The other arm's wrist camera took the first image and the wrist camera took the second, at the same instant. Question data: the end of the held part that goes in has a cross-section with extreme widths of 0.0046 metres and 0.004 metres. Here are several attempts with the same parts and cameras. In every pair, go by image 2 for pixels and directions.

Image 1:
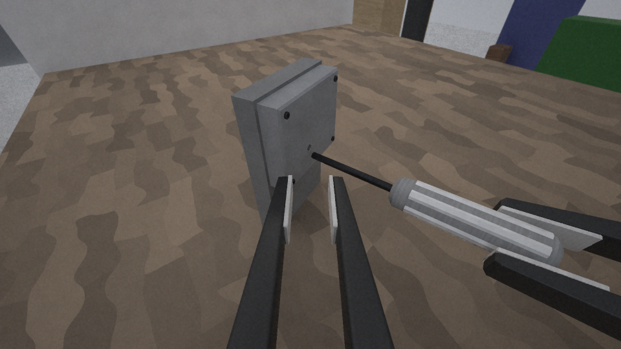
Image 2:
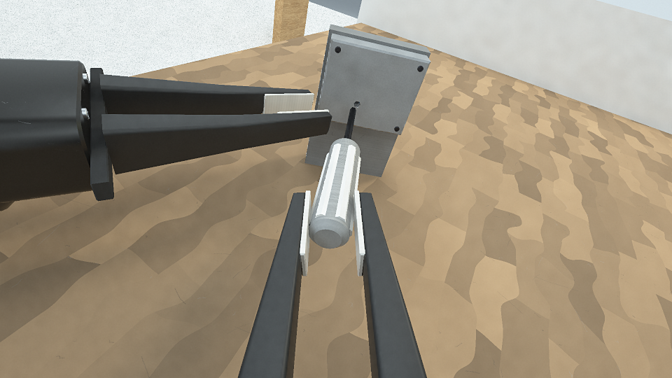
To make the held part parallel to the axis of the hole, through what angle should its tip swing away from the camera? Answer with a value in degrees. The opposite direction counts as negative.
-2
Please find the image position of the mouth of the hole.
x=357, y=104

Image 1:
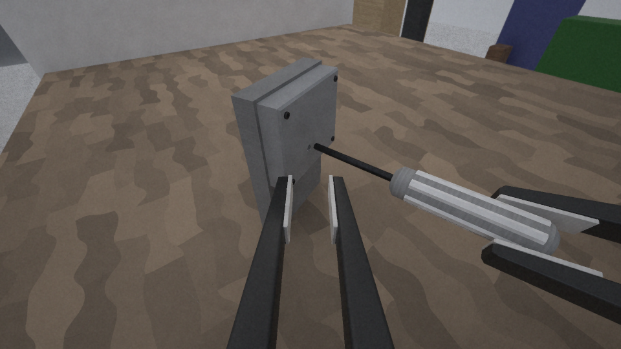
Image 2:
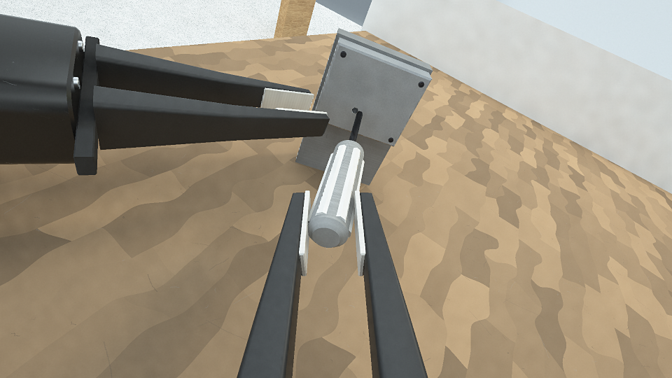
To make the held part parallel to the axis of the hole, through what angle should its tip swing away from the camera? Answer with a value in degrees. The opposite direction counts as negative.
-3
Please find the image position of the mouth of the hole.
x=355, y=110

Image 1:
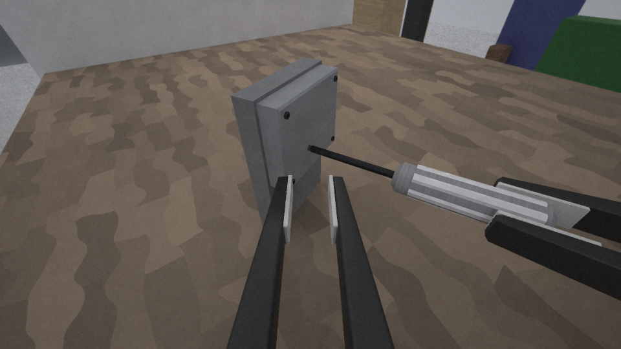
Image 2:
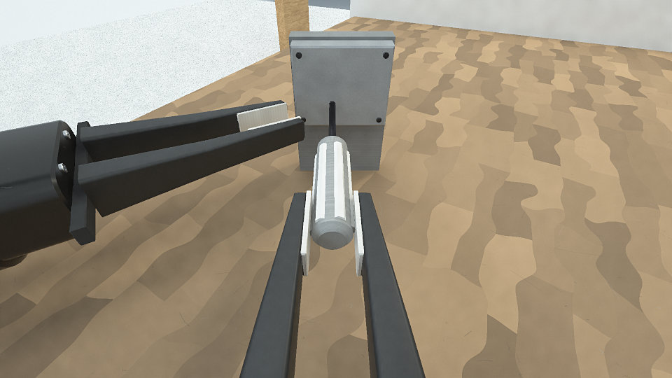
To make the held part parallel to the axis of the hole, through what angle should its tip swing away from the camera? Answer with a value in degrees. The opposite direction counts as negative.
0
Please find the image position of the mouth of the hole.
x=332, y=103
